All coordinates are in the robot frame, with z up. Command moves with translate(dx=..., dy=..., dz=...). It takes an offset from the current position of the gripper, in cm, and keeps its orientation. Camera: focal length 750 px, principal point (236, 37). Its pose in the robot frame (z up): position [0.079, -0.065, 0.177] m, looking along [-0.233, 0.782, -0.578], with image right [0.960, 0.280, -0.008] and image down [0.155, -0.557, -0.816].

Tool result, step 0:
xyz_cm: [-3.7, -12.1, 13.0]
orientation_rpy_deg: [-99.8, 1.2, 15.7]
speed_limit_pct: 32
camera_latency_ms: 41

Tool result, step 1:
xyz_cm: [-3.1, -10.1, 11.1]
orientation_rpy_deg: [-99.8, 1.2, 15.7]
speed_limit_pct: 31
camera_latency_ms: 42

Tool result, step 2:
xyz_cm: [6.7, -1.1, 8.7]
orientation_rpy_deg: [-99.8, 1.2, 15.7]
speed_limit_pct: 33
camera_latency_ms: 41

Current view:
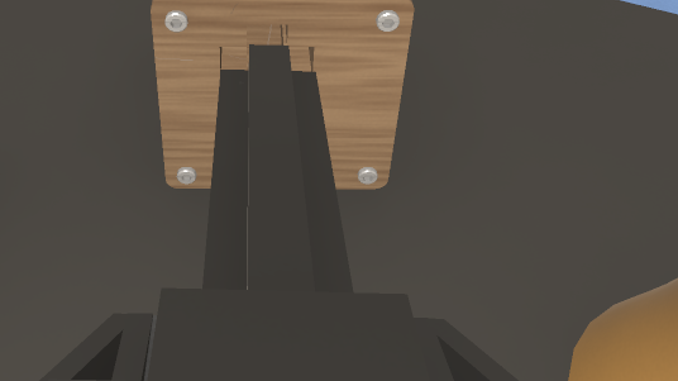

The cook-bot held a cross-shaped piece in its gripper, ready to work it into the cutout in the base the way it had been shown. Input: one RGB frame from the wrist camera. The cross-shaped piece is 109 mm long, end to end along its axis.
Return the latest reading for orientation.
[-99.8, 1.2, 15.7]
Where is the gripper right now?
[6.7, -1.1, 8.7]
